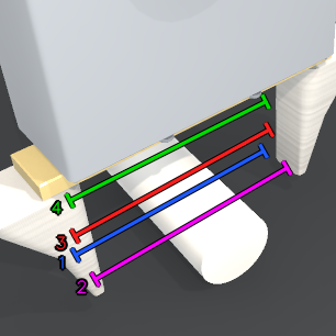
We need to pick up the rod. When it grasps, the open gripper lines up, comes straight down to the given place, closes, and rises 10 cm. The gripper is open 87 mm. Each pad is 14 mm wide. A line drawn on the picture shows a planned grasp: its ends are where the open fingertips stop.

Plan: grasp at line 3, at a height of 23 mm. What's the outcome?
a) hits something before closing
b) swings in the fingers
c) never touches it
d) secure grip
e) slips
e
